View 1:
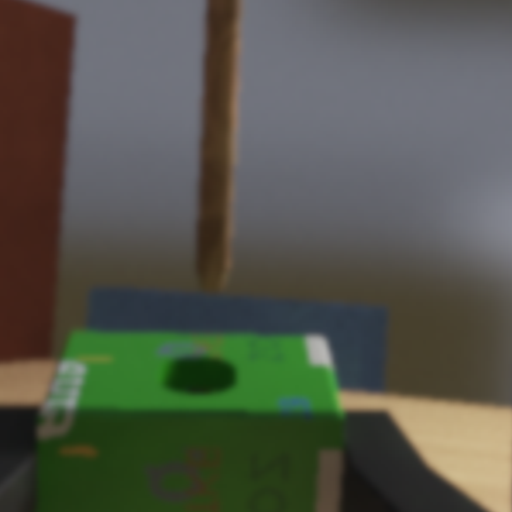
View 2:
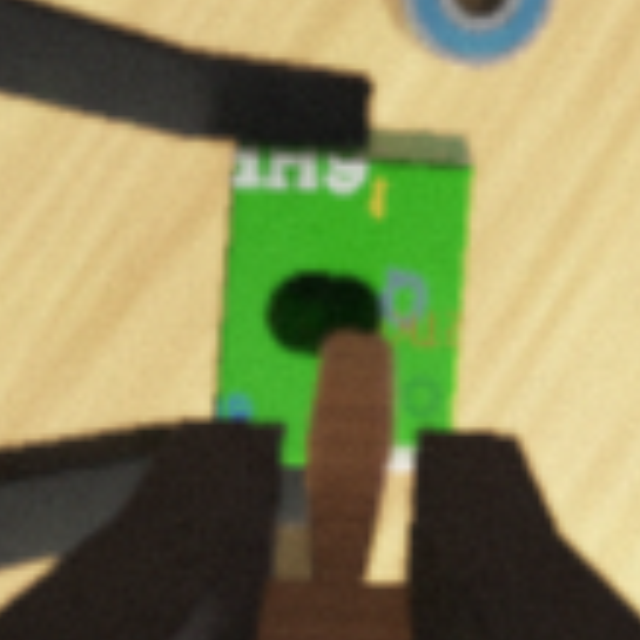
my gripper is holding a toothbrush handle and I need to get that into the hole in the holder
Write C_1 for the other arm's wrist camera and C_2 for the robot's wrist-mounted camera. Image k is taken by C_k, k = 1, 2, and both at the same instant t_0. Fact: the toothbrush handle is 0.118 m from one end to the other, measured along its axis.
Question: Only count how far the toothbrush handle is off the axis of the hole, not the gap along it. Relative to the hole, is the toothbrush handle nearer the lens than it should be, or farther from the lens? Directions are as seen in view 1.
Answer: Farther
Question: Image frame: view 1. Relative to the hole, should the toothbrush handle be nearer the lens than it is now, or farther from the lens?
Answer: Nearer
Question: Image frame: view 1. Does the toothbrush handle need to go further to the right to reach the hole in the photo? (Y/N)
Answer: N
